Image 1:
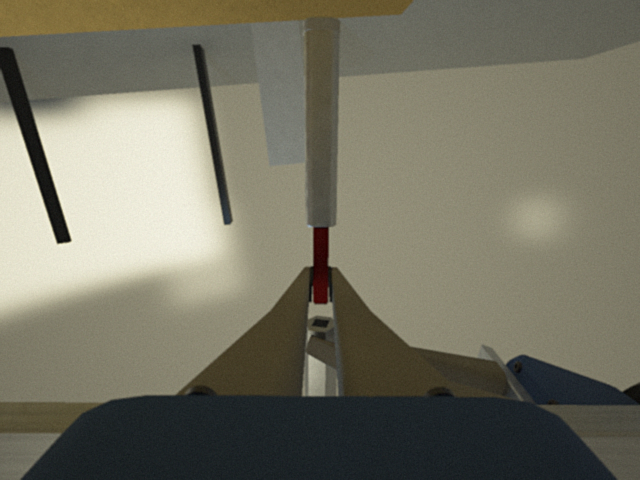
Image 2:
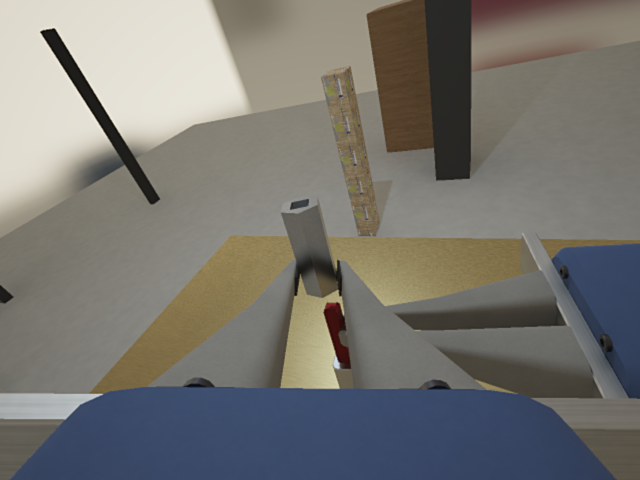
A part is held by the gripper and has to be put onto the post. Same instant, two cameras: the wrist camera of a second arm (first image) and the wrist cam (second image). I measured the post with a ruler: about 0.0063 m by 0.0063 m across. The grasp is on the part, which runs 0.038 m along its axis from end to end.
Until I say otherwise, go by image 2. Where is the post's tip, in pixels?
(331, 305)
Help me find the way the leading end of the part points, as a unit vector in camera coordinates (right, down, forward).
[0.22, 0.85, 0.49]
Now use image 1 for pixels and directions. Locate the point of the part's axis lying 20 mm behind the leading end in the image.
(320, 362)
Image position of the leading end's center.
(320, 323)
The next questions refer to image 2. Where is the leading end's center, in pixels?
(322, 286)
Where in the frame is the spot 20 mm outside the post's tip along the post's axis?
(320, 268)
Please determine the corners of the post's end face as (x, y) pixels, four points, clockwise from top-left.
(326, 301), (338, 301), (335, 310), (323, 310)
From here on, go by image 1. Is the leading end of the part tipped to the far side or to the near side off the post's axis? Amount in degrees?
0°
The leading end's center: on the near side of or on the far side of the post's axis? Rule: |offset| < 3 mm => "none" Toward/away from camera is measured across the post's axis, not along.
none
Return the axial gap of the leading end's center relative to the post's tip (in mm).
10.5
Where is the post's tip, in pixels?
(320, 302)
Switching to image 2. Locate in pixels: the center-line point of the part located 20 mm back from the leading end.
(311, 246)
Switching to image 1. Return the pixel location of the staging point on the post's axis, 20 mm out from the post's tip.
(320, 343)
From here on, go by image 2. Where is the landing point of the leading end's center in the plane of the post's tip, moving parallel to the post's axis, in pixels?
(328, 305)
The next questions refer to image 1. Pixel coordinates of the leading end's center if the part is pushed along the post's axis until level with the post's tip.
(320, 301)
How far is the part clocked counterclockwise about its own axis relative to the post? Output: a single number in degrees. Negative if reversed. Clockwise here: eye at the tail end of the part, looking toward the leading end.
14
